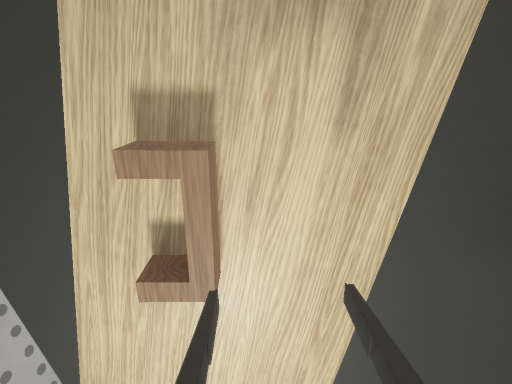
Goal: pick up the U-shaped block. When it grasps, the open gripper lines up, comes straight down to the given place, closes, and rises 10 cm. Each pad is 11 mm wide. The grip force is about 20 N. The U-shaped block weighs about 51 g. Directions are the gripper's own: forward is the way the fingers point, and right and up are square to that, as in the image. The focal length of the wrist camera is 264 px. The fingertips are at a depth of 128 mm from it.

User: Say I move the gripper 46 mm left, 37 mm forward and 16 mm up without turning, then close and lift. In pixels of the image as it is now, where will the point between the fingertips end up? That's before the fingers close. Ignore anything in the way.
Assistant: [196, 232]

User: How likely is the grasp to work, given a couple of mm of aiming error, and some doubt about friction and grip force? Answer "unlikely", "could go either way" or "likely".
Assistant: could go either way

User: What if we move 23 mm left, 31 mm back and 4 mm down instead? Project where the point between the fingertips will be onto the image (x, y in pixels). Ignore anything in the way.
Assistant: [229, 363]

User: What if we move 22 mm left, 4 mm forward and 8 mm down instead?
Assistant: [237, 305]

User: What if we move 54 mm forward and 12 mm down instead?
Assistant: [273, 253]
